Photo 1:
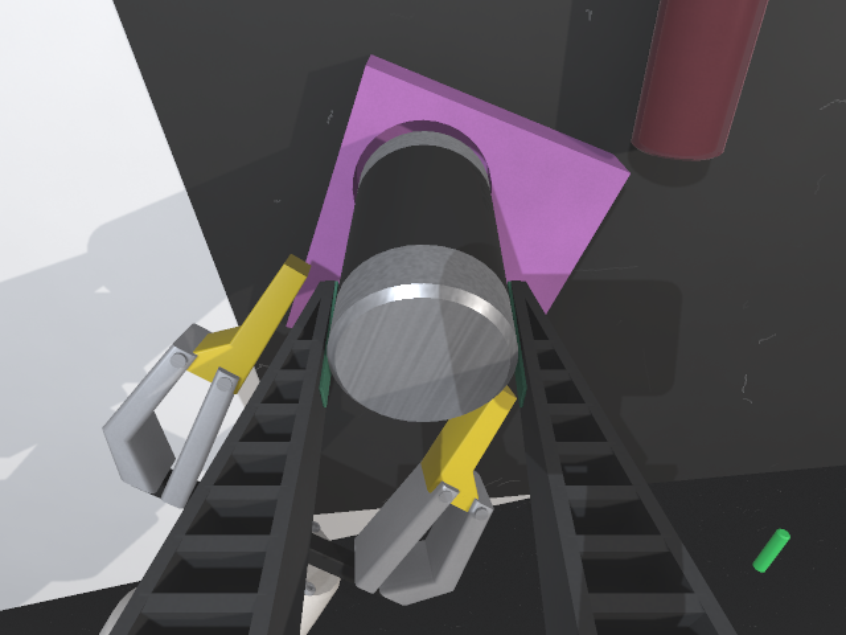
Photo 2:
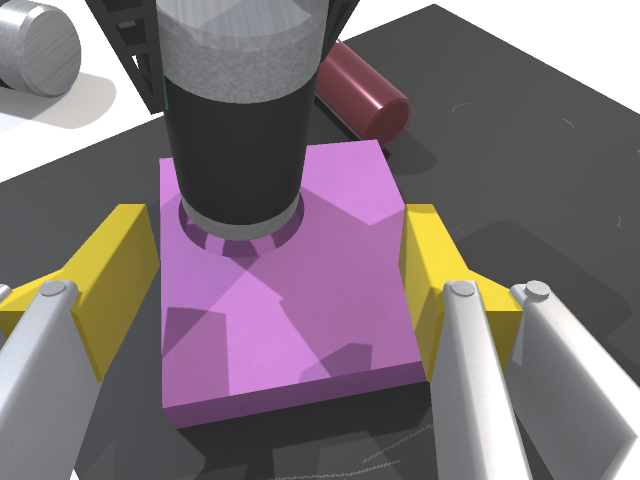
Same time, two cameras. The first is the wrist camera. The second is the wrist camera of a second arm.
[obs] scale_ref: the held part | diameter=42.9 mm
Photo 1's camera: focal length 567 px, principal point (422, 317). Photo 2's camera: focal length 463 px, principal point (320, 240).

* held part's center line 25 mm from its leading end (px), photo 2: (240, 148)
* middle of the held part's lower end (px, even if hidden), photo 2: (241, 194)
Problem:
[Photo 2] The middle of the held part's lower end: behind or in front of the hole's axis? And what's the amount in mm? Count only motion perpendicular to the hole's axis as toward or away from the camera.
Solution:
1.9 mm behind
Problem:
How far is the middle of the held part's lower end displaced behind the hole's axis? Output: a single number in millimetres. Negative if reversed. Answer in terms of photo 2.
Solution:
+1.9
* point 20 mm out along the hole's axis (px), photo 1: (422, 214)
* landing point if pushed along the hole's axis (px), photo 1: (424, 186)
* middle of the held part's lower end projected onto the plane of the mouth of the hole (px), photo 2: (241, 203)
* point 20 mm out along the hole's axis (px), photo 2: (238, 168)
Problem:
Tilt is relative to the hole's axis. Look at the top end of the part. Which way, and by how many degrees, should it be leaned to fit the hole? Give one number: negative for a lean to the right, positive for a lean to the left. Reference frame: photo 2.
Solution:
+2.4°
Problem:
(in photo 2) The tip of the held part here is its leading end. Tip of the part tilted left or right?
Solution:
Left
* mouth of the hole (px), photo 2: (242, 206)
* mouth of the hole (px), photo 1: (422, 191)
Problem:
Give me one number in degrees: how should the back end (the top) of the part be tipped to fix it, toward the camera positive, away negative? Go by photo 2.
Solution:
-6.7°
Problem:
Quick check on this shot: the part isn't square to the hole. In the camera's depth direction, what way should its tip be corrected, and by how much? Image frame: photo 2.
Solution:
Toward the camera, 6.7°
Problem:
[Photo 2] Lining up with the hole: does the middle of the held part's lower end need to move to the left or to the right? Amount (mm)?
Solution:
0.1 mm right
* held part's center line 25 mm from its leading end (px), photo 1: (423, 232)
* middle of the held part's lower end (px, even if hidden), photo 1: (424, 191)
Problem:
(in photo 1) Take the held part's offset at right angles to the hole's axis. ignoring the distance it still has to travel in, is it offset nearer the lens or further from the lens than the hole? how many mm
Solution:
nearer the lens, 1.7 mm
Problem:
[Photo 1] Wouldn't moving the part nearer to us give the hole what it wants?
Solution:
No
